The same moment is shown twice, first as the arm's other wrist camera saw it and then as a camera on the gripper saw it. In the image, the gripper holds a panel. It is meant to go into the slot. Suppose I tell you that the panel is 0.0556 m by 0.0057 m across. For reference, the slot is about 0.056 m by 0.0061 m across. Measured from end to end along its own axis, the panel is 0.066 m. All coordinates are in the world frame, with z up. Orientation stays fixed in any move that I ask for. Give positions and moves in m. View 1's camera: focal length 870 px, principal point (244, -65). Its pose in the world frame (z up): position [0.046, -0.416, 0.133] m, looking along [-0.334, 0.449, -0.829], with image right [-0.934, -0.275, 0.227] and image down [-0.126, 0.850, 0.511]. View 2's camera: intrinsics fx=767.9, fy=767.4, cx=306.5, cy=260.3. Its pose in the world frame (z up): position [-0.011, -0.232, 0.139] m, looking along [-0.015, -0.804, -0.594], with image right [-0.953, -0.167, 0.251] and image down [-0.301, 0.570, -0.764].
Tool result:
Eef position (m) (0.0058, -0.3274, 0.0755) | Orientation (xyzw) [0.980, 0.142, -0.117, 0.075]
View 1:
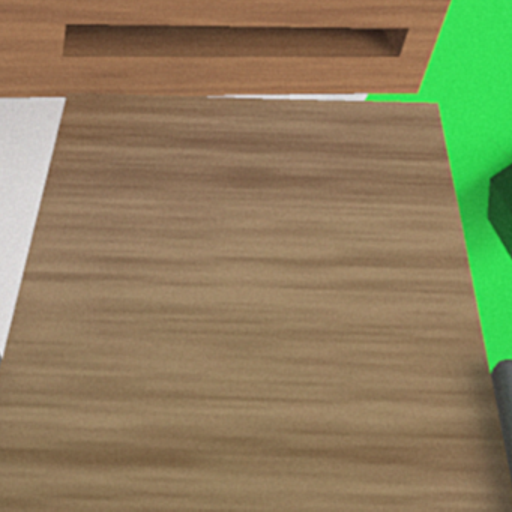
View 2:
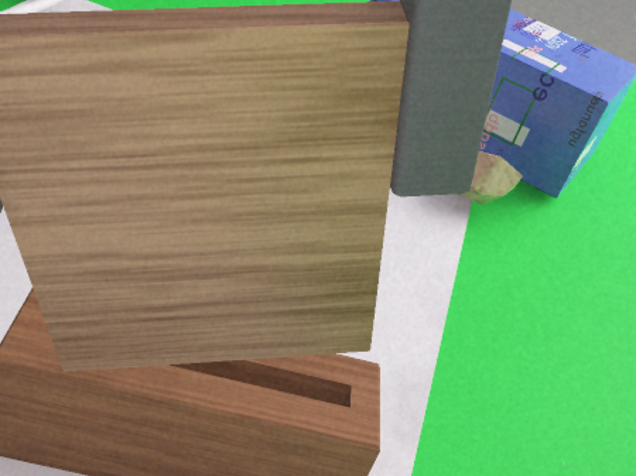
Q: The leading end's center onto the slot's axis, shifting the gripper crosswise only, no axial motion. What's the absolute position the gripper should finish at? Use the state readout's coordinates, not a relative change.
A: (0.0063, -0.3329, 0.0755)
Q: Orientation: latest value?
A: [0.980, 0.142, -0.117, 0.075]
